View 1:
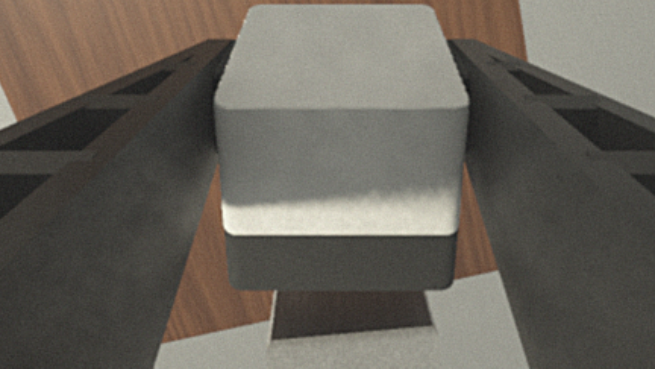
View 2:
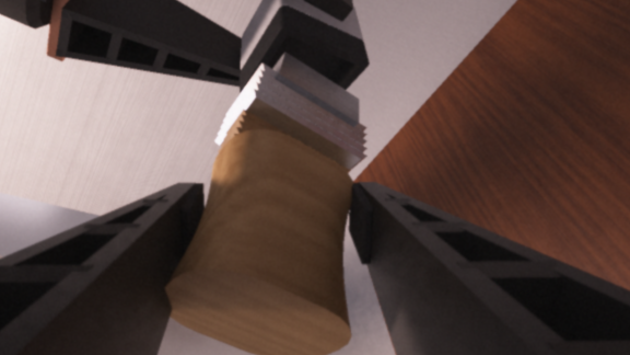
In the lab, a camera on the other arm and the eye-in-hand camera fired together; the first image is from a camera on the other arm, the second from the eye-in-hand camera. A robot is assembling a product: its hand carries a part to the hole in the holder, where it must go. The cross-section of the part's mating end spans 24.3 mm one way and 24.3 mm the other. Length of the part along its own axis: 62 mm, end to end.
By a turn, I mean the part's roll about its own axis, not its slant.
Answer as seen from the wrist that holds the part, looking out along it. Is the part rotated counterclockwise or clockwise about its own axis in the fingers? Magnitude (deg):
Clockwise, 31°

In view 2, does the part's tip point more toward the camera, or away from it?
Away

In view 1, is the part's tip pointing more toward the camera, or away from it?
Toward

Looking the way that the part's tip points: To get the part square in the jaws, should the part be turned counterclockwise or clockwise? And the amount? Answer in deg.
Counterclockwise, 31°

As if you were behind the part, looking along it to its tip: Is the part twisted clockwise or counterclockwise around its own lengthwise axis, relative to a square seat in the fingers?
Clockwise
